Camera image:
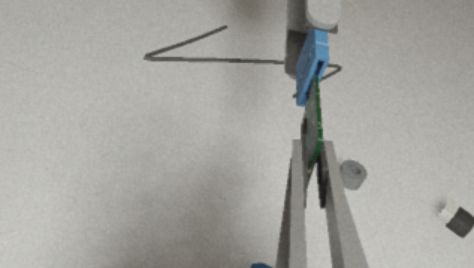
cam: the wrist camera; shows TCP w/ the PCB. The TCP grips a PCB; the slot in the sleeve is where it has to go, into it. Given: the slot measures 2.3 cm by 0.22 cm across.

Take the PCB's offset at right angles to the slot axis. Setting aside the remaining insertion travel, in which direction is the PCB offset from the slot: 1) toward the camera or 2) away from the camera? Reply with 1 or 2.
2
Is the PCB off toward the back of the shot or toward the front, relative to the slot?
Toward the back
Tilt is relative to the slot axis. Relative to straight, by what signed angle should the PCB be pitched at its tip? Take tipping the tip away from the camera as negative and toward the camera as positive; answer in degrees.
+14°
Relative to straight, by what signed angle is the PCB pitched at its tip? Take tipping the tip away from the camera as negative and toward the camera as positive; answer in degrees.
-14°
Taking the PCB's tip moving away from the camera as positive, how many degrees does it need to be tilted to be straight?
-14°
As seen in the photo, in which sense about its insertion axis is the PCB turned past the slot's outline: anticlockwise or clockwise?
anticlockwise
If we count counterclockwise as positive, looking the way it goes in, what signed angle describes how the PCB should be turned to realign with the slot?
-3°
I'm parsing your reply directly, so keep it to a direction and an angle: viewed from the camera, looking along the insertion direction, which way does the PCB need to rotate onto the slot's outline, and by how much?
clockwise 3°
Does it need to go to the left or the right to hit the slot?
right
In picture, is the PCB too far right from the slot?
No
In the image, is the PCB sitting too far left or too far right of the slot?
Left
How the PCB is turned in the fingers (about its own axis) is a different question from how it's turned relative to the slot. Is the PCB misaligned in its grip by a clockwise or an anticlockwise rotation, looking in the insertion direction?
Clockwise
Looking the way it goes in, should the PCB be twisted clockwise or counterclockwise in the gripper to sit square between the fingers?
It should be twisted counterclockwise in the gripper.
